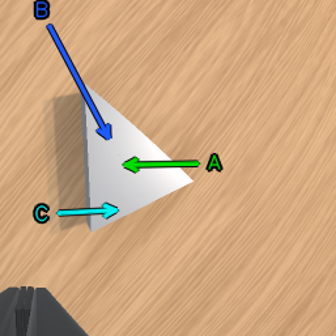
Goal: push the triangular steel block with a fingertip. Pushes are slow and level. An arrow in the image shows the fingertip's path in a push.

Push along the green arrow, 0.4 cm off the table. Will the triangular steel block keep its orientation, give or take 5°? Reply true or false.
false
